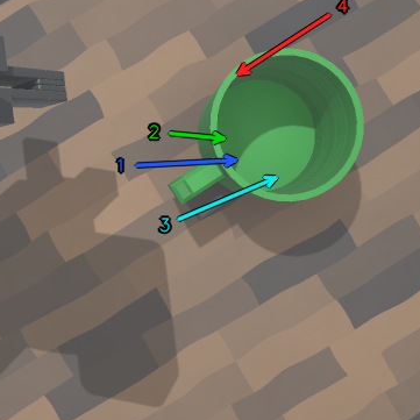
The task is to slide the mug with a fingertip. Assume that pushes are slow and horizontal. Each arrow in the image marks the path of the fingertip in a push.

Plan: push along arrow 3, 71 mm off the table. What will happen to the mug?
It slides, and turns counterclockwise by about 25° (seen from above).
